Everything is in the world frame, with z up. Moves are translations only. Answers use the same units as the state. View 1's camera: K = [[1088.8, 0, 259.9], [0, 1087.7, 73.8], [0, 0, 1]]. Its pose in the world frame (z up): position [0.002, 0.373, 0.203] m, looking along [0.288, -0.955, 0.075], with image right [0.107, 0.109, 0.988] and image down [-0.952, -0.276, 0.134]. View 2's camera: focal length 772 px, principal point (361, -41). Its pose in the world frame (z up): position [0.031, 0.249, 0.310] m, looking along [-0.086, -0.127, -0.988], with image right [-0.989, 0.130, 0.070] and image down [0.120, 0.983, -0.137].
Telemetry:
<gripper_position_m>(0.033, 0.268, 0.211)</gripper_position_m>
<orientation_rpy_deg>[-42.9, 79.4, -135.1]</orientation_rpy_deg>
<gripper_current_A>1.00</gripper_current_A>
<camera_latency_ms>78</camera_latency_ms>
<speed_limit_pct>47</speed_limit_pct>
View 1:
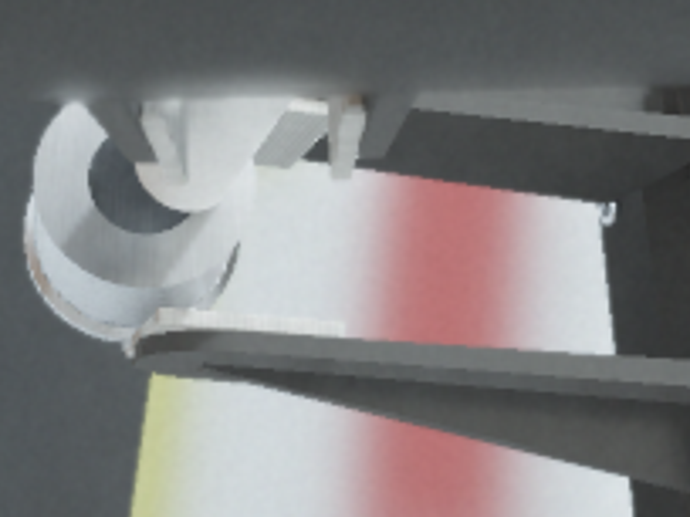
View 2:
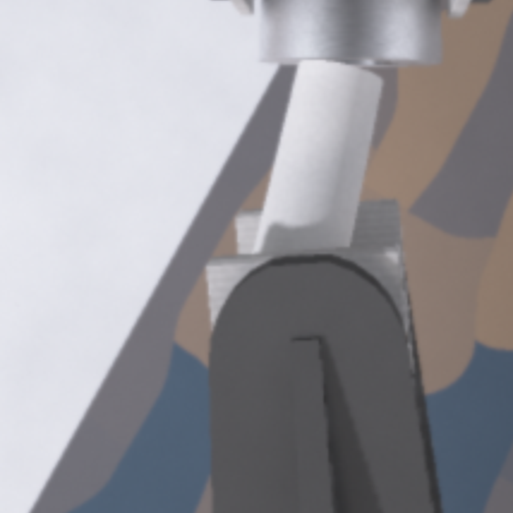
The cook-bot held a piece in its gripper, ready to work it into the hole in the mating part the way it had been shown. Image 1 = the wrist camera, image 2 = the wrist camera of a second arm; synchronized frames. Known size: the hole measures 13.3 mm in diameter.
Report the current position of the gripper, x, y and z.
(0.033, 0.268, 0.211)
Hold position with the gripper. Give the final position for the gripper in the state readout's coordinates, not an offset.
(0.033, 0.268, 0.211)
